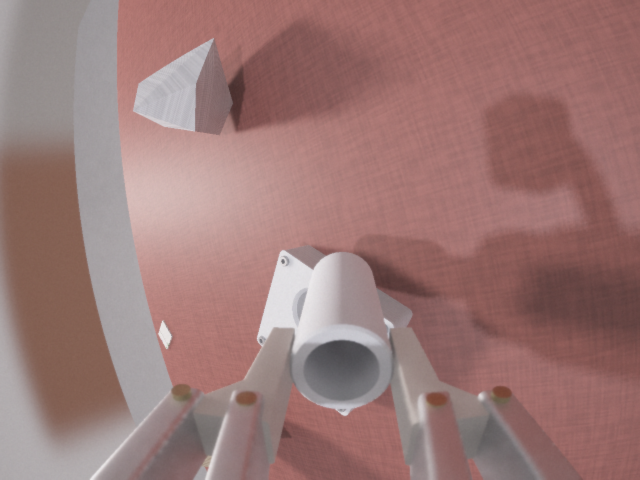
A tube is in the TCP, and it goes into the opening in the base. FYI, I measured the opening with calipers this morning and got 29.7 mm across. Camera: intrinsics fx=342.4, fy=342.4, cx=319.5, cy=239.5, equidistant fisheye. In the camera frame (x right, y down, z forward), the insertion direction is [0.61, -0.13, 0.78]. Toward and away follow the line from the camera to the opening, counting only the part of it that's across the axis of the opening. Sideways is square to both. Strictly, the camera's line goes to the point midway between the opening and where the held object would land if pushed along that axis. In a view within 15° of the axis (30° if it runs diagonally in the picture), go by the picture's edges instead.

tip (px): (342, 282)
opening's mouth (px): (314, 315)
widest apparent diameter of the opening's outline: 52 px
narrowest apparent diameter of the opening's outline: 37 px
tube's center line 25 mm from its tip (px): (342, 304)
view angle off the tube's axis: 20 deg
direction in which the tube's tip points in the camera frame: [0.06, -0.23, 0.97]
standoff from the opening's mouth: 16 mm
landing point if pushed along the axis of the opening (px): (360, 275)
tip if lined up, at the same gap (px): (295, 324)
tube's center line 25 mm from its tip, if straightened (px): (307, 295)
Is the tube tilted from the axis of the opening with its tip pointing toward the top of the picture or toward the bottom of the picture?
up
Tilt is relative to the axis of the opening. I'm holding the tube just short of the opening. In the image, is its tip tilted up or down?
Up
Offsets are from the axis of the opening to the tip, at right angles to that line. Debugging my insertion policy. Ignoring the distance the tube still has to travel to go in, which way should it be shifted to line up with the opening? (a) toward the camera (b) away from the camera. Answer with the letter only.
b
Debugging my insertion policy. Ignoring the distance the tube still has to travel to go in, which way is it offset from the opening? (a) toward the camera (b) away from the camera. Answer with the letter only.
a
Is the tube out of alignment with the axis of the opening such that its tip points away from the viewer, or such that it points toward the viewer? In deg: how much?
28 deg away
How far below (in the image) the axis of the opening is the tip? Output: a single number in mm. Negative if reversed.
-10
